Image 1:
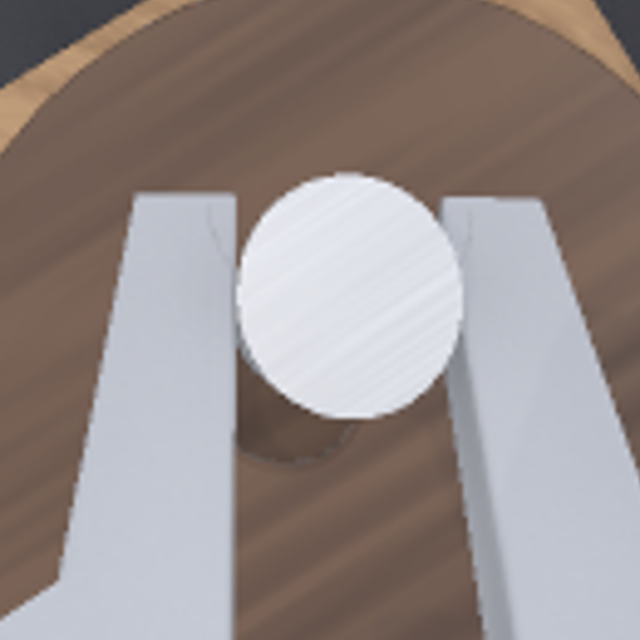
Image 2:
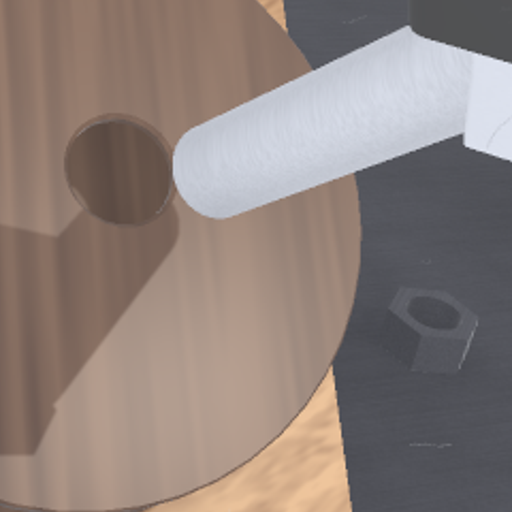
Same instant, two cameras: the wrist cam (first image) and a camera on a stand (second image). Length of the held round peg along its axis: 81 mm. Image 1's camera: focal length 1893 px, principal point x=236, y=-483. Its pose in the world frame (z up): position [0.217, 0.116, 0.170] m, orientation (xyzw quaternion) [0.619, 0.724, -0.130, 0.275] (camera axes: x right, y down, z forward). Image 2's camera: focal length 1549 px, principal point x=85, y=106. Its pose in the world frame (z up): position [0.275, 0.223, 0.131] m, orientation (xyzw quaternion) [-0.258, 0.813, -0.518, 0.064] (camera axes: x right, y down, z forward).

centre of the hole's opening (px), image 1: x=285, y=381
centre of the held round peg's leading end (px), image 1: x=300, y=314
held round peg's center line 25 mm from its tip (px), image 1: x=311, y=310
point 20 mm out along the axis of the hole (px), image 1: x=290, y=425
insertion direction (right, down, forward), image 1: [0.00, 0.23, 0.97]
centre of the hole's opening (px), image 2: x=122, y=169
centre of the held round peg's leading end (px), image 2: x=214, y=171
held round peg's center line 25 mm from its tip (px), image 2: x=311, y=130
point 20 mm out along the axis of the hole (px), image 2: x=164, y=125
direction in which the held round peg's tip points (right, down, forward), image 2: [-0.43, 0.25, 0.87]
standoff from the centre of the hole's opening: 17.7 mm
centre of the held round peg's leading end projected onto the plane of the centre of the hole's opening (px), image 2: x=173, y=206
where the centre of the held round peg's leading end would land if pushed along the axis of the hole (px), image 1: x=295, y=284

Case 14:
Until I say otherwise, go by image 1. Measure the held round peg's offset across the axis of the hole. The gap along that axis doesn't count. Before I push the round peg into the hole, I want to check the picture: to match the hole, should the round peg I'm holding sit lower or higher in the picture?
lower

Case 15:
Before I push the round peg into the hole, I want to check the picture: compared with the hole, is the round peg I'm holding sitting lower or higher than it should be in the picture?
higher

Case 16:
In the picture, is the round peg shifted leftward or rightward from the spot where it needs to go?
It's shifted rightward.

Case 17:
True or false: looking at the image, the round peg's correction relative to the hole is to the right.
False

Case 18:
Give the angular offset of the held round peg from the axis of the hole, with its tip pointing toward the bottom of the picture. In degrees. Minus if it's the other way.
10

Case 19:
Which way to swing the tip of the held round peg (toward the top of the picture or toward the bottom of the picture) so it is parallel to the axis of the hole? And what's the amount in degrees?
10 degrees up

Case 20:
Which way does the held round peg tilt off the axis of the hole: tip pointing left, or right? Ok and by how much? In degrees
0 degrees

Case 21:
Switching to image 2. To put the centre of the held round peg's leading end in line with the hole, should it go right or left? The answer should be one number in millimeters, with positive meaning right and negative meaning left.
-8.3

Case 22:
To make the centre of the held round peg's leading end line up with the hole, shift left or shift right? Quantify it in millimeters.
8.3 mm left
